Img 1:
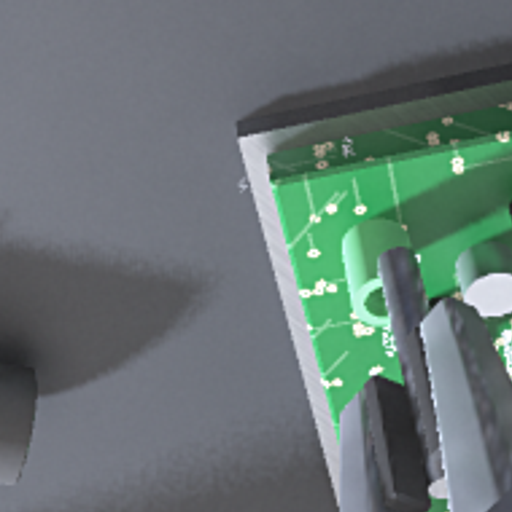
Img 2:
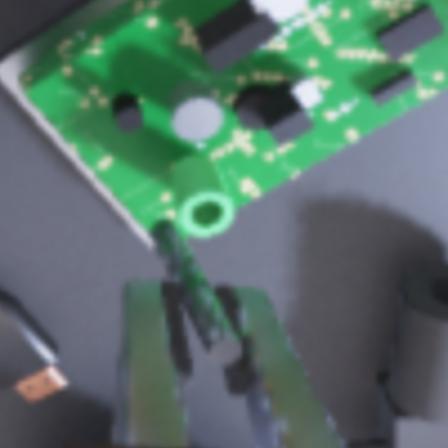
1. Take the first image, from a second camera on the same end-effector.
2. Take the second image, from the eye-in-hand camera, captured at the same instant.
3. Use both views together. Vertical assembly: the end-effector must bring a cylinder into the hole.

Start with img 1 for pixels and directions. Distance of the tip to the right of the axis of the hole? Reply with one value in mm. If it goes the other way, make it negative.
1.9

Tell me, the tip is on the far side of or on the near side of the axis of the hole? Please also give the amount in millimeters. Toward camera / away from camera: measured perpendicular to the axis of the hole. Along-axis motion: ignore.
6.4 mm to the near side

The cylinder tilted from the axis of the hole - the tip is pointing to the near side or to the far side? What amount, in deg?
9° to the near side

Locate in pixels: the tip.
(396, 259)

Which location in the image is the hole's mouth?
(387, 301)

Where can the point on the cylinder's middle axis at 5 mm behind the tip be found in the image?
(405, 297)

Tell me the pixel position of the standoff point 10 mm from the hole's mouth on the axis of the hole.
(401, 369)

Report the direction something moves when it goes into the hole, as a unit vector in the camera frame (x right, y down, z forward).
[-0.02, -0.65, 0.76]

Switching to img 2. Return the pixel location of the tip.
(162, 230)

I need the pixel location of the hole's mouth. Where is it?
(207, 214)

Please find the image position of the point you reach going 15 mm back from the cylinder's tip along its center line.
(194, 292)

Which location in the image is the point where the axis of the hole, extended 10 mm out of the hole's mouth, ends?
(221, 260)

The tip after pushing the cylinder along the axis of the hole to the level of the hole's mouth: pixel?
(162, 228)

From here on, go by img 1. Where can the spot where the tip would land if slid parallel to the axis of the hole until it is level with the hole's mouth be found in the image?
(396, 256)

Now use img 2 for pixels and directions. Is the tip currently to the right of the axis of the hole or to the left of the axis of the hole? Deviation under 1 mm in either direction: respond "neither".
Left

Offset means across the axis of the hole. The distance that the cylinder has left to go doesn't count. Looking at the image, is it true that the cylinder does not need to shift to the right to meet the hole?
No
